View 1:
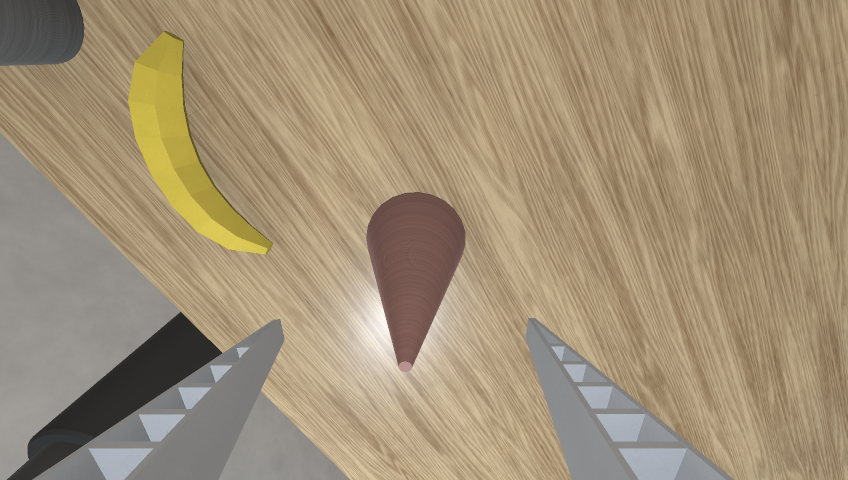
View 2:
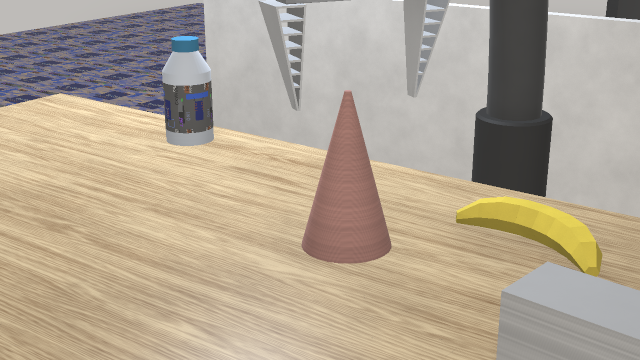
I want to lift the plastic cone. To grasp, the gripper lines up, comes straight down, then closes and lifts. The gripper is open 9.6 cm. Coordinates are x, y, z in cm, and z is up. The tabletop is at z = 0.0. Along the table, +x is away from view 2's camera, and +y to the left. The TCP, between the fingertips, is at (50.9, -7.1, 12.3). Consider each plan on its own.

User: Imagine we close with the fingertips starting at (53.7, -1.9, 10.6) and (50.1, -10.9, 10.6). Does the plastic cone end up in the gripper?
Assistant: Yes.

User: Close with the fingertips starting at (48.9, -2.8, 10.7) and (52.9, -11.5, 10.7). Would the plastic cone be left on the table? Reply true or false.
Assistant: true

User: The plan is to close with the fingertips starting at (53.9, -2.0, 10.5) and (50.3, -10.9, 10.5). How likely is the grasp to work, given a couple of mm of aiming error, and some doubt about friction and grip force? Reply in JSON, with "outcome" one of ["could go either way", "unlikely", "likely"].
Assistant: {"outcome": "likely"}

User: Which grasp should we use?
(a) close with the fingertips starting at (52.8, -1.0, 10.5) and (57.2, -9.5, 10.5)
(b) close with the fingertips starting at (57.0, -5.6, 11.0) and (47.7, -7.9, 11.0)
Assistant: (b)

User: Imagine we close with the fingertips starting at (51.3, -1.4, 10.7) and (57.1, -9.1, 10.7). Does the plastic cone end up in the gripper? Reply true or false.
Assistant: false

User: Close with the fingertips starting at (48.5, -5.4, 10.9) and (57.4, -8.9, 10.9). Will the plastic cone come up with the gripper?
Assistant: Yes.
